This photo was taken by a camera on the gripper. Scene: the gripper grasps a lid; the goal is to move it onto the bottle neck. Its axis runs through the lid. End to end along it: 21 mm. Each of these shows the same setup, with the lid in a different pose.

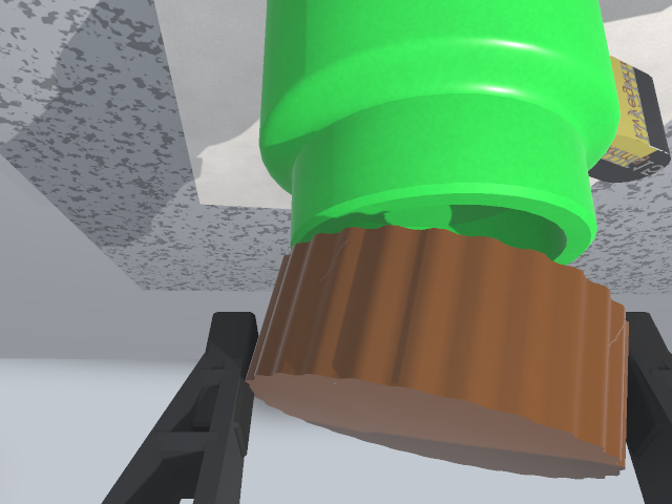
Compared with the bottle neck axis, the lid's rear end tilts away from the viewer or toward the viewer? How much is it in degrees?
Toward, 7 degrees
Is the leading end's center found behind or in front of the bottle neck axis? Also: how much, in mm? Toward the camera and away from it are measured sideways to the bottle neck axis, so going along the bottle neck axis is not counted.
Behind, 3.0 mm
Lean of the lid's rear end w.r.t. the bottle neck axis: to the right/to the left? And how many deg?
Left, 12 degrees
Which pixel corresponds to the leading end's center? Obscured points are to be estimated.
[441, 309]
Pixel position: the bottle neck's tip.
[437, 256]
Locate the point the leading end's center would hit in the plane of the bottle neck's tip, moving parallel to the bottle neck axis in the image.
[438, 261]

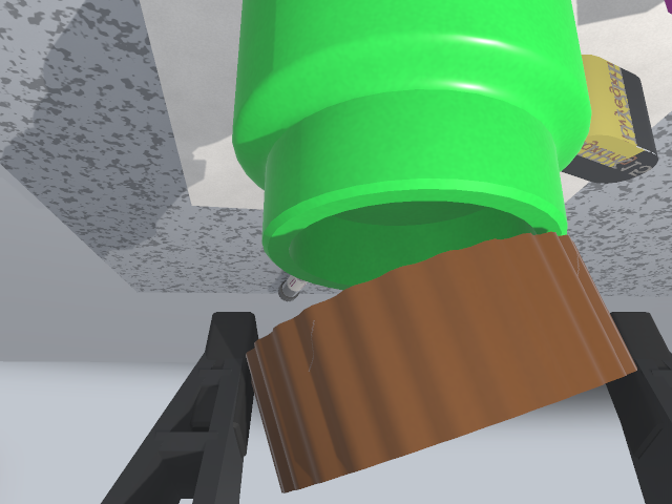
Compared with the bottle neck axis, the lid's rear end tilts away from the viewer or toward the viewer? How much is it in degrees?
Away, 3 degrees
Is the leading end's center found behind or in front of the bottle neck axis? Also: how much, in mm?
Behind, 3.1 mm
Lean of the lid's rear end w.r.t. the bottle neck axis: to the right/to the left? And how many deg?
Right, 18 degrees
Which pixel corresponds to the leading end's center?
[408, 310]
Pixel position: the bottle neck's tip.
[410, 253]
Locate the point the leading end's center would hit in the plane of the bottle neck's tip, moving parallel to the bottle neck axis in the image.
[406, 260]

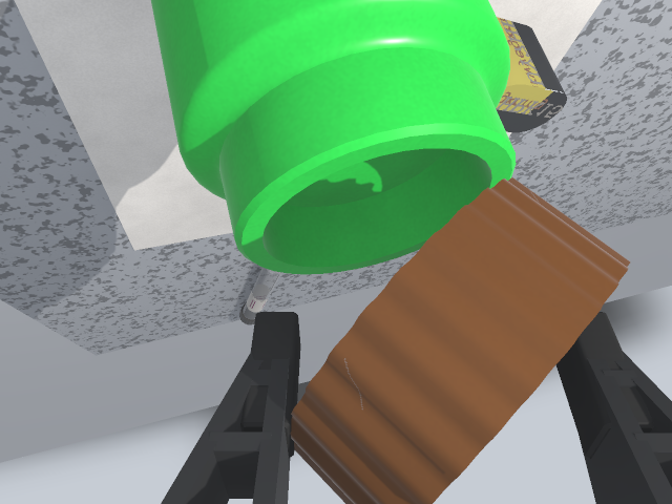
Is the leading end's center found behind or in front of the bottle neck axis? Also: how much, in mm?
Behind, 2.9 mm
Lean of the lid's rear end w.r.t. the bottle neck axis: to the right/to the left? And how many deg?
Right, 31 degrees
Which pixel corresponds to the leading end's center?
[405, 314]
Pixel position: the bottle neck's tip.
[378, 217]
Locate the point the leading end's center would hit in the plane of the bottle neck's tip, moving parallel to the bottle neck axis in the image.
[376, 224]

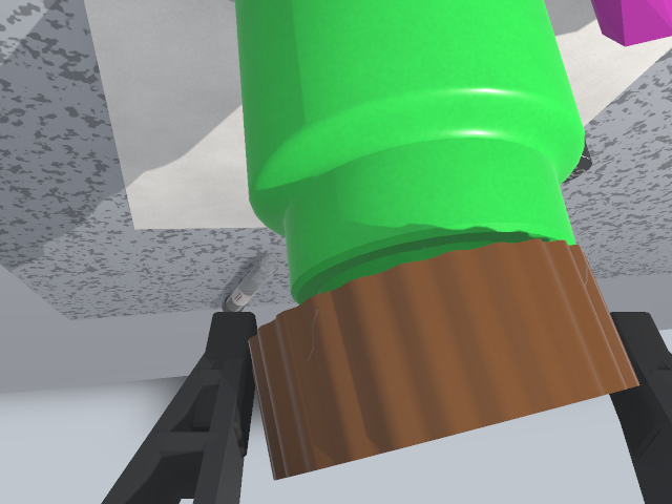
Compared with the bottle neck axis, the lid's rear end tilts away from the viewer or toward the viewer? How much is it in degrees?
Away, 2 degrees
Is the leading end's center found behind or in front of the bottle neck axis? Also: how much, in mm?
In front, 5.0 mm
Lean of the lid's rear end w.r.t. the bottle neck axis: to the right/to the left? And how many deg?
Right, 7 degrees
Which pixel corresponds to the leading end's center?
[413, 310]
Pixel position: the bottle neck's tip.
[430, 284]
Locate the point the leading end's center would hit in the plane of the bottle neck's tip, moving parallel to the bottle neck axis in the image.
[408, 280]

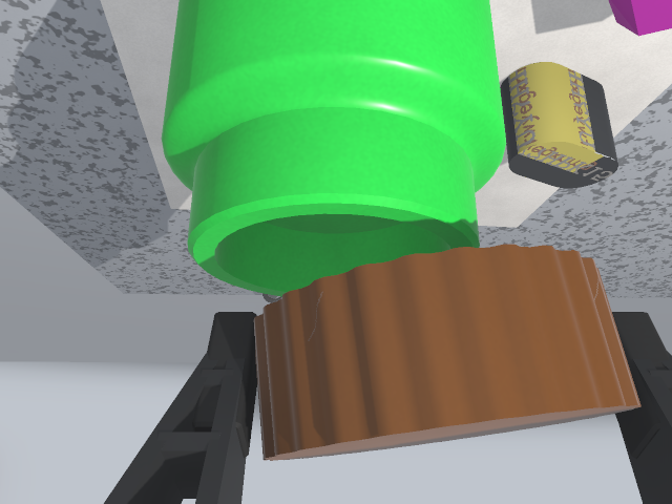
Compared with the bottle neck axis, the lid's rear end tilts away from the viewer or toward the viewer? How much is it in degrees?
0 degrees
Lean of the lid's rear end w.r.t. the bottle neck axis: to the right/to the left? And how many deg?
Right, 7 degrees
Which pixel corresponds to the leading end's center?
[420, 309]
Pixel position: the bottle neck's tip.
[333, 262]
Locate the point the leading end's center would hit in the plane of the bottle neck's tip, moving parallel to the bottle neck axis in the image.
[418, 261]

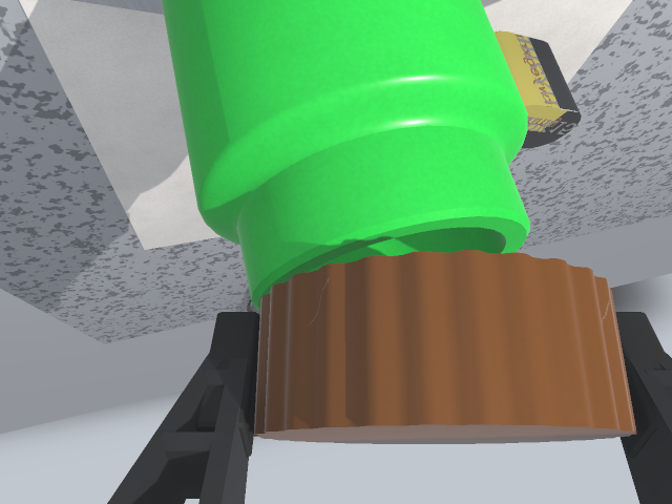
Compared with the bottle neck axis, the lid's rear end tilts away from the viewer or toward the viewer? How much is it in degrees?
Toward, 4 degrees
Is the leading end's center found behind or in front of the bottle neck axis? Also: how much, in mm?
In front, 2.2 mm
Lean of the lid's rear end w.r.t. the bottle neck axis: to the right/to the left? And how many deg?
Left, 13 degrees
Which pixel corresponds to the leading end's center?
[428, 309]
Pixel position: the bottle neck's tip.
[392, 277]
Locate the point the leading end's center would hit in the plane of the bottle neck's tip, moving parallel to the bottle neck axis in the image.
[415, 267]

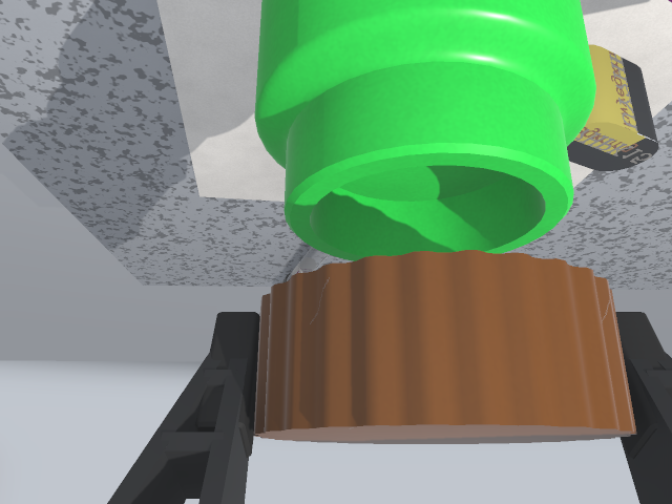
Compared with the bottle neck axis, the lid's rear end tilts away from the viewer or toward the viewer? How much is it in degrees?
0 degrees
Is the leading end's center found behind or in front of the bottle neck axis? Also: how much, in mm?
Behind, 0.1 mm
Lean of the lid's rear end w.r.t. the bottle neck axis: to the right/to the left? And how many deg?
0 degrees
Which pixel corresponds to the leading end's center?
[428, 309]
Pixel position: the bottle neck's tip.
[424, 222]
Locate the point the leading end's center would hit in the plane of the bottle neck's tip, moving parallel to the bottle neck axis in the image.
[423, 222]

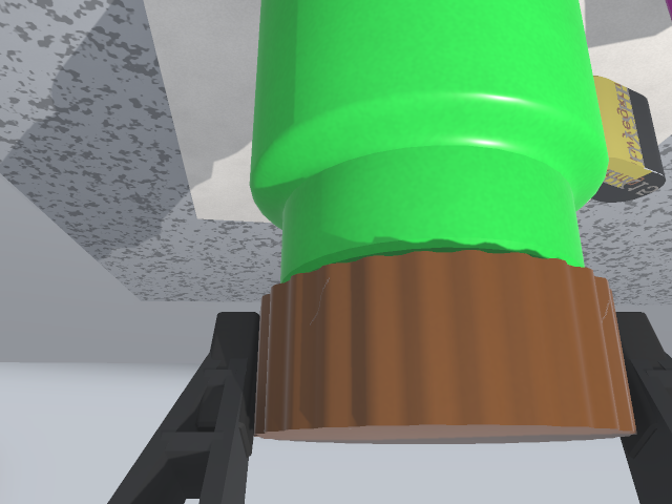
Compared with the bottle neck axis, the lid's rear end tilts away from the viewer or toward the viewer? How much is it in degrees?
0 degrees
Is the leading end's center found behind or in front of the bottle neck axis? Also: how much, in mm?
0.0 mm
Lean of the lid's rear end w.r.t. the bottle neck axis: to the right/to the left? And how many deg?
0 degrees
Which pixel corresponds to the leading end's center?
[428, 309]
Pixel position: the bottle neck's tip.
[427, 298]
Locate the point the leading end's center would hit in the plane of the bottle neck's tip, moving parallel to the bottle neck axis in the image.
[427, 298]
